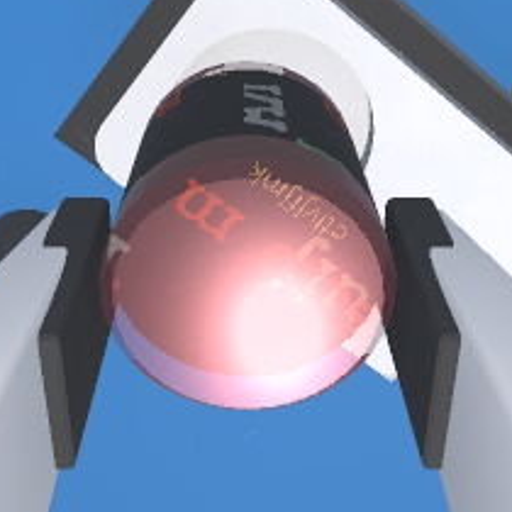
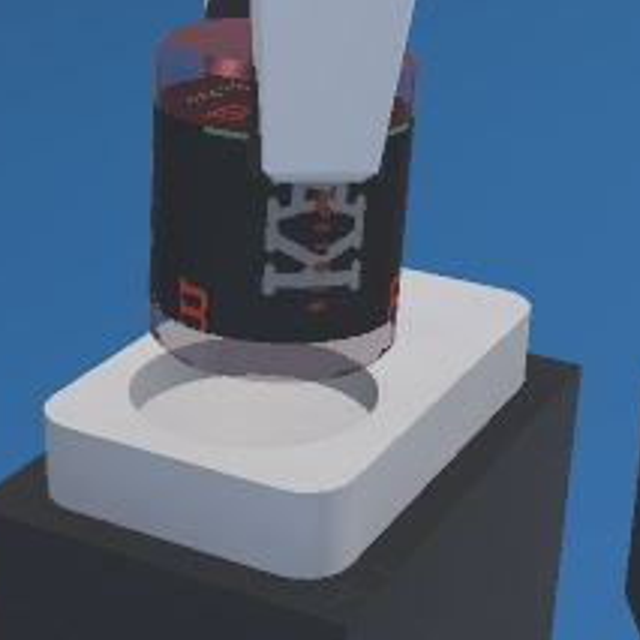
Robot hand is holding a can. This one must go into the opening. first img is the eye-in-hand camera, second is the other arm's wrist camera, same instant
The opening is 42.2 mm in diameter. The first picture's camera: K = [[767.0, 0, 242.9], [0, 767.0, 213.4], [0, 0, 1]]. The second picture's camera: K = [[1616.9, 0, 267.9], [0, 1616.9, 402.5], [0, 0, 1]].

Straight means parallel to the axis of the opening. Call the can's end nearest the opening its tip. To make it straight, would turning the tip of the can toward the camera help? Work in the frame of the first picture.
No
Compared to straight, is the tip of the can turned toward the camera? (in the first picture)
Yes
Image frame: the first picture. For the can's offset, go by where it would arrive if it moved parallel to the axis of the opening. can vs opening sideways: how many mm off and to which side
4 mm, left
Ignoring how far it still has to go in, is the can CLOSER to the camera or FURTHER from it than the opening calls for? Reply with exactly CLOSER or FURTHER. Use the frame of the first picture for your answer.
FURTHER
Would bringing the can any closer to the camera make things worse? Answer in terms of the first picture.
No
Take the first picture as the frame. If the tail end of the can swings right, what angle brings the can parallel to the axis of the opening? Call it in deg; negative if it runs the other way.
-3
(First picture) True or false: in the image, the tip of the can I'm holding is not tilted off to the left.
False
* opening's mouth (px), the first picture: (268, 134)
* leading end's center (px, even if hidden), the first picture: (246, 162)
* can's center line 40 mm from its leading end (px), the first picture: (247, 269)
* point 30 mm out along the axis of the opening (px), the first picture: (265, 190)
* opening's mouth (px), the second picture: (254, 388)
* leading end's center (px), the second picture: (271, 339)
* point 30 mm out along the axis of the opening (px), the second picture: (256, 220)
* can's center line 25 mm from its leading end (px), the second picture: (279, 191)
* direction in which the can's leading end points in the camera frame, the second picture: [-0.05, 0.91, 0.40]
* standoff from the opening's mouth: 11 mm
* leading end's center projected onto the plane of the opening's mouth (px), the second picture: (270, 398)
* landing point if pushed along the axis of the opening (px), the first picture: (248, 143)
